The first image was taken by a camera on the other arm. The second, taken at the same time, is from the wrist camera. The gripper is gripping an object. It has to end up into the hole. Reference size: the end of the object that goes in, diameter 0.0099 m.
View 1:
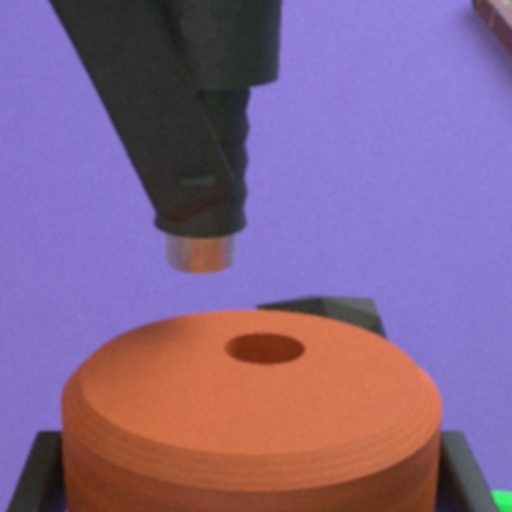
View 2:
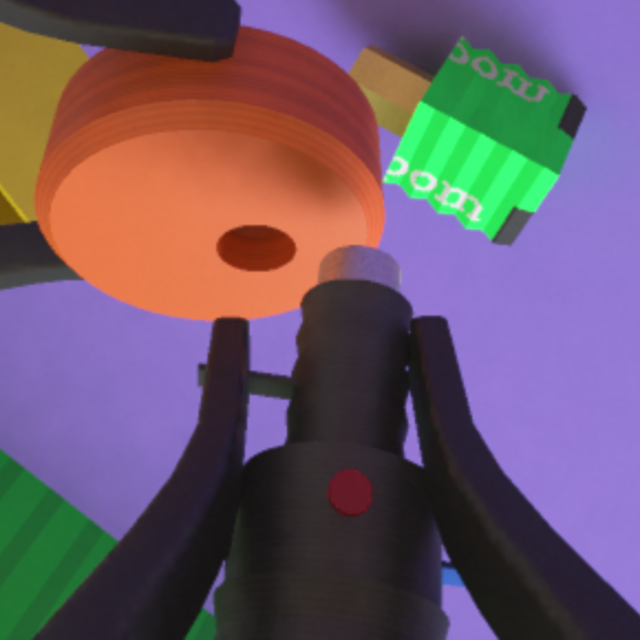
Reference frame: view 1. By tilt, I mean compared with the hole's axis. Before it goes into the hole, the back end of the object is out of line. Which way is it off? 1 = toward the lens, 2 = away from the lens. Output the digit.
1
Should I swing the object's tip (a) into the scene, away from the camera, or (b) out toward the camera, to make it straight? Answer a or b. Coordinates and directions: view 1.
b
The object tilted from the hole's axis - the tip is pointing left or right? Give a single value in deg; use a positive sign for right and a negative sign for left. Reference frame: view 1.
-1
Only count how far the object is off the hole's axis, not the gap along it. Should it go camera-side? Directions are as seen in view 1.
Yes.
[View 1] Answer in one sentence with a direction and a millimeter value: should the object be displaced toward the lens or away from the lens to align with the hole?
It should be displaced 12.3 mm toward the lens.
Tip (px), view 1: [200, 260]
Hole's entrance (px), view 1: [264, 348]
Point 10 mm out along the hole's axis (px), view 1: [265, 274]
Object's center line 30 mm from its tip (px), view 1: [201, 44]
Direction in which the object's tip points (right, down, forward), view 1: [-0.02, 0.93, 0.38]
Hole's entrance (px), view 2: [256, 249]
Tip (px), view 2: [360, 268]
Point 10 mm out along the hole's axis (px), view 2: [253, 315]
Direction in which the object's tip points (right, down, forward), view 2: [0.11, -0.72, 0.69]
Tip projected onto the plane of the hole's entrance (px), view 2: [357, 213]
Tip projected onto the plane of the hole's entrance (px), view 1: [200, 314]
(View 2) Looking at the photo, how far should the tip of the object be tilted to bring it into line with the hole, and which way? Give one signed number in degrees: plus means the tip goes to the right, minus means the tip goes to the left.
-6°
